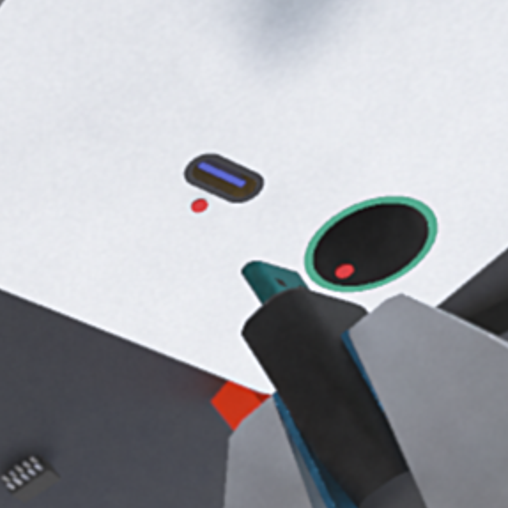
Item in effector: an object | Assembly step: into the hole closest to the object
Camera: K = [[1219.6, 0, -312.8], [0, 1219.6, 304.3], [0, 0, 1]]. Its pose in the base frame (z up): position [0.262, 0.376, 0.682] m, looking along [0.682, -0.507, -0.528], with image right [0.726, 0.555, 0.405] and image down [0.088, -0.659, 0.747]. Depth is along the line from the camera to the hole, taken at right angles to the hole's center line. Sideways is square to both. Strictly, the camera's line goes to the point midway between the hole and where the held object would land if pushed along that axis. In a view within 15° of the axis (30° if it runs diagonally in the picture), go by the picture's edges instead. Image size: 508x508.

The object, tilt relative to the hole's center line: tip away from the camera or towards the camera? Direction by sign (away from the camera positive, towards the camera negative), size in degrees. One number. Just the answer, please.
-10
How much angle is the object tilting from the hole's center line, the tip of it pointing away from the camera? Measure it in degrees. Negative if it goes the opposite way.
-10
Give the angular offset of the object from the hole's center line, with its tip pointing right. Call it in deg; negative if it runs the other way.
-5
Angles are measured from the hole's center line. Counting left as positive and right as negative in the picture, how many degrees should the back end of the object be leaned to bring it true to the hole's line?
5°
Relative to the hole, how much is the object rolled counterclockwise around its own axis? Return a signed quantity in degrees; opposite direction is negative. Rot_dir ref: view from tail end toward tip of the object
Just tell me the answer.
0
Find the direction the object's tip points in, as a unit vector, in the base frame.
[0.26, 0.05, -0.96]
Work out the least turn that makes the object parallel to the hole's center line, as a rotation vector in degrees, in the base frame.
[1, -11, 0]
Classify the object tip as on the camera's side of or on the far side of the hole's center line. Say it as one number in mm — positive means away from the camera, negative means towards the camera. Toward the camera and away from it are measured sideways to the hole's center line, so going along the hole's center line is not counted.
0.6
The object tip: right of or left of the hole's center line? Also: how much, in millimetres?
Left, 0.5 mm
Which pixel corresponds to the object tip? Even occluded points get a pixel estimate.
(269, 271)
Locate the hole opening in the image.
(224, 178)
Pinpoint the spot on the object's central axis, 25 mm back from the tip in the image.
(396, 459)
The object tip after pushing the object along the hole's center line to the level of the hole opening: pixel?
(221, 183)
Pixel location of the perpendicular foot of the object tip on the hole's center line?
(271, 266)
